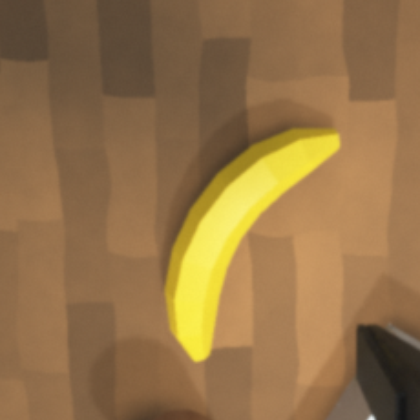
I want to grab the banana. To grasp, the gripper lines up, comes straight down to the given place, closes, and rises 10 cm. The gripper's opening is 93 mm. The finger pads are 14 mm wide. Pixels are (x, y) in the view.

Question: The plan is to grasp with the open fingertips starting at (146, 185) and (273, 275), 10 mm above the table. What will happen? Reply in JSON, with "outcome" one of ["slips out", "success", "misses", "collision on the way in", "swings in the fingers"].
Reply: {"outcome": "success"}
